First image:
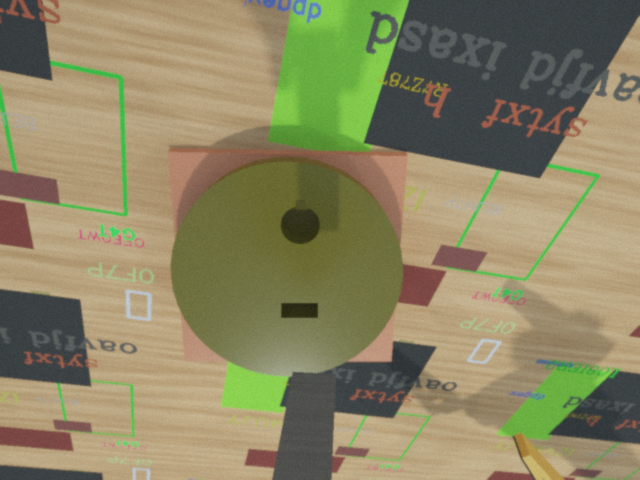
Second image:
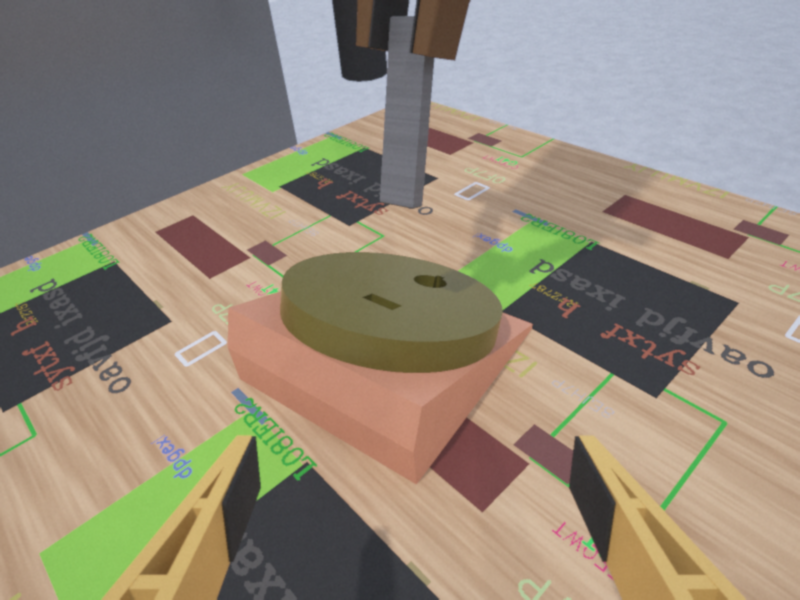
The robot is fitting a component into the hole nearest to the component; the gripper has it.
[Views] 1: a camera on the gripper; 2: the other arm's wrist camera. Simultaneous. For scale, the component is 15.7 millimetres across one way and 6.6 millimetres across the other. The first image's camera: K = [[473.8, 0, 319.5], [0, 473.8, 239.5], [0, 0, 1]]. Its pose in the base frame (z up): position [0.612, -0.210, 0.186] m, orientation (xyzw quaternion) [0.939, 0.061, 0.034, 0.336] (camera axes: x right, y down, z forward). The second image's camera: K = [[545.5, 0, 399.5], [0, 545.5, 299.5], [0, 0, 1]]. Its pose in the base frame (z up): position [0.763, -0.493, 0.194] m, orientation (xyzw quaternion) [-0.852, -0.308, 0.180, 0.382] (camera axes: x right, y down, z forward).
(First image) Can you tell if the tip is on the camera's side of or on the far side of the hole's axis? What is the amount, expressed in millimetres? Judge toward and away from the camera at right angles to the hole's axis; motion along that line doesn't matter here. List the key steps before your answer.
The first image: tip at (314, 379), hole at (299, 310)
The second image: tip at (400, 205), hole at (381, 301)
Let g be the gap along the axis, d the offset away from the first image's camera, and s the offset to the right in the first image
s ≈ 5.7 mm
In the first image it looks 24.9 mm out along the axis: 0.45 g + 0.89 d - 0.03 s = 24.9
In the second image it looks 38.5 mm out along the axis: 0.92 g - 0.33 d - 0.21 s = 38.5
Solving: g = 45.1 mm, d = 5.4 mm
So: Far side, 5.4 mm

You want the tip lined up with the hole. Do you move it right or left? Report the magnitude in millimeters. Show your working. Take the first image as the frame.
Tip at (314, 379), hole at (299, 310)
Gap along the axis ≈ 45.1 mm
Pushed straight in, it lands at (312, 320)
Its miss has a component of 12.6 px right
Scale that way ≈ 2.21 px/mm
Offset = 12.6 / 2.21 = 5.7 mm
So: Left, 5.7 mm

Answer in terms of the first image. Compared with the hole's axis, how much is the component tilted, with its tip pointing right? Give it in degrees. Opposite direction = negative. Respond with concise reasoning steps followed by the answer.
Tip at (314, 379)
30 mm back along its center line: (307, 438)
If it were straight, that would be at (316, 438)
The difference has a component of 8.8 px left
At about 3.28 px/mm, that's 8.8 / 3.28 = 2.7 mm
Its rear end leans asin(2.7 / 30) = 5° that way, so its tip points right
So: 5

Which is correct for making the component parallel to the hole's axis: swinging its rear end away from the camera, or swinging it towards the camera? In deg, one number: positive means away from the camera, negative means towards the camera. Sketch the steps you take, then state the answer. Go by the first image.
If it were straight, the component would be seen about 35° from end-on
It's seen about 35° from end-on
Its rear end leans 35 - 35 = 0°
So: 0

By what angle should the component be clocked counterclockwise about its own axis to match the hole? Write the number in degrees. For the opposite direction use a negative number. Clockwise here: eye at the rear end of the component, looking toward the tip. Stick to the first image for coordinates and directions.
0
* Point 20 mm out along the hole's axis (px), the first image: (299, 332)
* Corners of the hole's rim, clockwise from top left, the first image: (280, 302), (318, 303), (317, 318), (281, 318)
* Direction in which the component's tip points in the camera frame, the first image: [0.06, -0.31, 0.95]
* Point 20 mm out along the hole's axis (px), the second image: (388, 258)
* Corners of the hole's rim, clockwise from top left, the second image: (361, 297), (372, 293), (402, 305), (392, 310)
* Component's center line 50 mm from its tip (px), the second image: (410, 66)
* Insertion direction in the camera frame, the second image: [-0.14, 0.91, 0.39]
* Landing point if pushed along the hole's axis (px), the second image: (385, 309)
